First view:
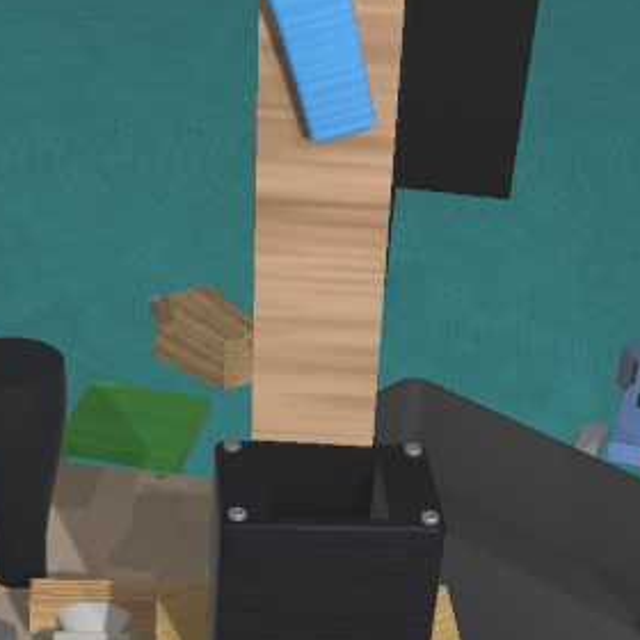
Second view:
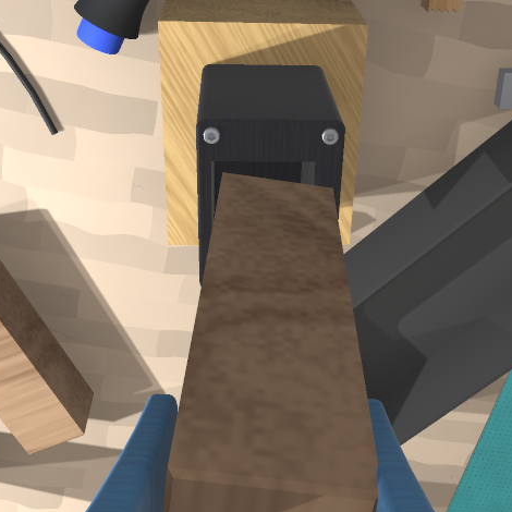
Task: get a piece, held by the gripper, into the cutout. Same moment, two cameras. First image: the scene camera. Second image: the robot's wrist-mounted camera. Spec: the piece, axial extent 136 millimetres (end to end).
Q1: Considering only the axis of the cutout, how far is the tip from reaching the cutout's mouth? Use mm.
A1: 25.4 mm
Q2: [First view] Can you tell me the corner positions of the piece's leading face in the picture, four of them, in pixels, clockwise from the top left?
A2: [263, 381], [370, 387], [368, 446], [256, 440]
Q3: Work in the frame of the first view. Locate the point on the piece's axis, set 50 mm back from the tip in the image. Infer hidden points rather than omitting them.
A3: [321, 265]
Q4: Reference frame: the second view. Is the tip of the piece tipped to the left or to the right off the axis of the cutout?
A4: Right
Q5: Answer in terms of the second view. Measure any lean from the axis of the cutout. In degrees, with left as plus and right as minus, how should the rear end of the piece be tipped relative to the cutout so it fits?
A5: -3°
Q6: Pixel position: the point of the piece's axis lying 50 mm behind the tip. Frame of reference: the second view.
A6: [267, 305]
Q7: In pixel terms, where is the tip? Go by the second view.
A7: [269, 228]
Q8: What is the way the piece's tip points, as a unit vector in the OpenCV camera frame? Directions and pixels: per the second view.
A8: [0.00, -0.45, 0.90]
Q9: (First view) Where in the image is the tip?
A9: [314, 413]
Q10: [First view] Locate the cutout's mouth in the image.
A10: [325, 486]
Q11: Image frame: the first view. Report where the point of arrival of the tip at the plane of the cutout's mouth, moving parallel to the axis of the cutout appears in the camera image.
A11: [308, 484]
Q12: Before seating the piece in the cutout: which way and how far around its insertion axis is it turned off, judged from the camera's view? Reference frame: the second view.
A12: clockwise 7°
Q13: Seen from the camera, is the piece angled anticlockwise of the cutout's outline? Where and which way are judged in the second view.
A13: No
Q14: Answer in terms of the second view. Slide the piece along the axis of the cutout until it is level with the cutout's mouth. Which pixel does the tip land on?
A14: [266, 195]
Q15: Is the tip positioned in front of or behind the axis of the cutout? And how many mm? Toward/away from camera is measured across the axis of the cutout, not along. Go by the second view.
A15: In front, 4.9 mm
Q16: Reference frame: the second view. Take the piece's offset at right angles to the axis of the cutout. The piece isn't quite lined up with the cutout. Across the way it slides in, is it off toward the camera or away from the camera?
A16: toward
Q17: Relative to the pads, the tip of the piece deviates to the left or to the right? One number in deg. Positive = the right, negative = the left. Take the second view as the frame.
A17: 0
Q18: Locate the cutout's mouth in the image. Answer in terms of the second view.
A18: [262, 208]
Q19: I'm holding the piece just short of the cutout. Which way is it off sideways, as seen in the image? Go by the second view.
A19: Right.
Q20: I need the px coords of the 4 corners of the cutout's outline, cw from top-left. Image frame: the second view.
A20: [211, 161], [315, 161], [310, 252], [212, 252]
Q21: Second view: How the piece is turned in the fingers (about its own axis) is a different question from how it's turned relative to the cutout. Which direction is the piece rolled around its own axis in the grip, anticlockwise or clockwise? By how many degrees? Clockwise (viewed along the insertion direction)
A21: Clockwise, 7°
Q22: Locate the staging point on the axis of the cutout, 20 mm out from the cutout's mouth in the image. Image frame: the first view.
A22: [330, 431]
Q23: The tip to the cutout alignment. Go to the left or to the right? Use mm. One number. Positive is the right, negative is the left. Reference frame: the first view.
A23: 5.2
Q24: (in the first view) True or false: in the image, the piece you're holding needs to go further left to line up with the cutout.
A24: False
